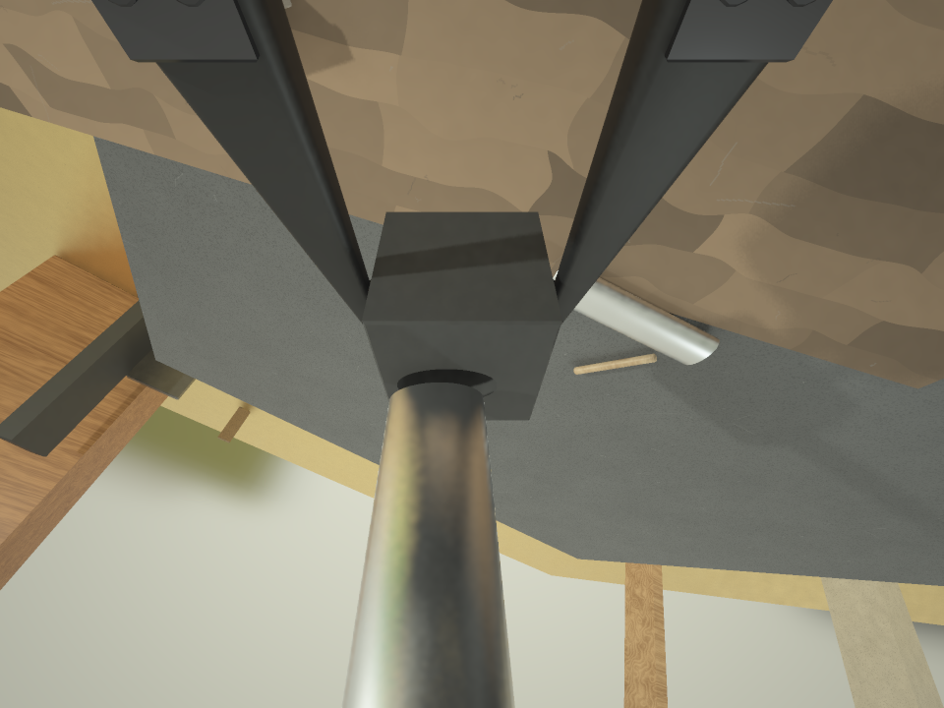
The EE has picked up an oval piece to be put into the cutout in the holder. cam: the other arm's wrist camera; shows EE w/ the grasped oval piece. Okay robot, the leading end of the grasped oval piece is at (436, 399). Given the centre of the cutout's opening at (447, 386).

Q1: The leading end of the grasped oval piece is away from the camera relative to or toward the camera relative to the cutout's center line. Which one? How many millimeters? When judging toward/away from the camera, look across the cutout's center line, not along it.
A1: 1.7 mm toward
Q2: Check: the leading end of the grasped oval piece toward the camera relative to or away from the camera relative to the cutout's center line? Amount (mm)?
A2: 1.7 mm toward
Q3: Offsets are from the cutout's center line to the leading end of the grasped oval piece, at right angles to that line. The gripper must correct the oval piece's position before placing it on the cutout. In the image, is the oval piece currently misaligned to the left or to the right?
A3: To the left
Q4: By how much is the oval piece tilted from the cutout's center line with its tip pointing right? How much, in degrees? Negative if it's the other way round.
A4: -1.1
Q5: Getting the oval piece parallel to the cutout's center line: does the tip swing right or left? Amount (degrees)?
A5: 1.1° right
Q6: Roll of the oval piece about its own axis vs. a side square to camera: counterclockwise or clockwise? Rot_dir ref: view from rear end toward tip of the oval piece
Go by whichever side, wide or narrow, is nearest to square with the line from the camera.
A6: counterclockwise
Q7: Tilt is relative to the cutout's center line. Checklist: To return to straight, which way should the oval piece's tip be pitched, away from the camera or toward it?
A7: The tip should be pitched 11.7° toward the camera.
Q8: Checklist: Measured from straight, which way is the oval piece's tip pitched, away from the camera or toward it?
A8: The tip is pitched 11.7° away from the camera.
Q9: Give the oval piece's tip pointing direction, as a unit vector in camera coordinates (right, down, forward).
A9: [-0.03, -0.67, 0.74]
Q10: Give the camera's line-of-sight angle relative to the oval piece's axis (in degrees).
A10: 48.4
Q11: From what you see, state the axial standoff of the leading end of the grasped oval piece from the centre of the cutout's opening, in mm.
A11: 5.2
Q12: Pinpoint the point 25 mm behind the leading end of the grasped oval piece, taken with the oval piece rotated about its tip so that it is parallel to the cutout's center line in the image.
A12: (432, 493)
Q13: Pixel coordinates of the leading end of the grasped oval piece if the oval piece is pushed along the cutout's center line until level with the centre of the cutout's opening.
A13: (437, 382)
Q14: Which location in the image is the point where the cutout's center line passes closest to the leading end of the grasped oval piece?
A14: (446, 402)
